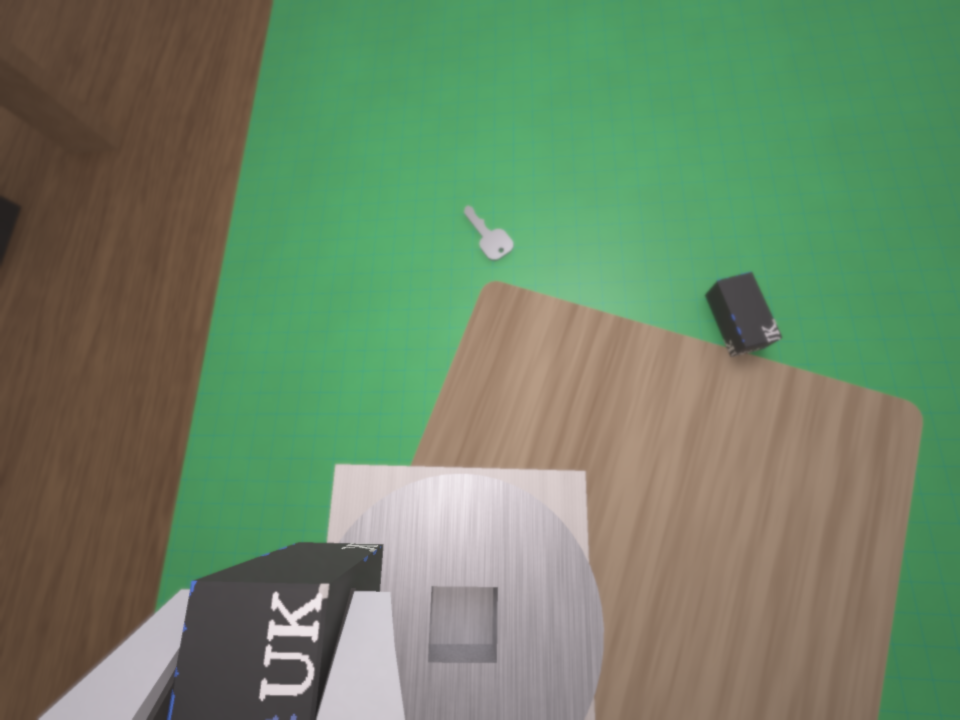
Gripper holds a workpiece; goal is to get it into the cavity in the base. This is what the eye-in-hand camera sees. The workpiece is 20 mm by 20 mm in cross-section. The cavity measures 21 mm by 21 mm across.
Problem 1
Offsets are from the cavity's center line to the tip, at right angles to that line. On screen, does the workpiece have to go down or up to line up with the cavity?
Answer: Down
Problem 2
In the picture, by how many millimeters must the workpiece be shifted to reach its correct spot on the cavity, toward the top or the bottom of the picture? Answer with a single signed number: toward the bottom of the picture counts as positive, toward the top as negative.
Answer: +19 mm
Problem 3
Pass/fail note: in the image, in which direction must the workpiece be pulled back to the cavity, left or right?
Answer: Right
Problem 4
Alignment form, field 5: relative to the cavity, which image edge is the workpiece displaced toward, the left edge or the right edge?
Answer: Left edge
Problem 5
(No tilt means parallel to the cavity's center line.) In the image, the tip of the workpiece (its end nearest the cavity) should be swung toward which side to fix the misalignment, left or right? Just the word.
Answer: left
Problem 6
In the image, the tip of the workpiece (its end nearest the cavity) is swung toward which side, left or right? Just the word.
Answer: right
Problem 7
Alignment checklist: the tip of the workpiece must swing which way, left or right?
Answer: left
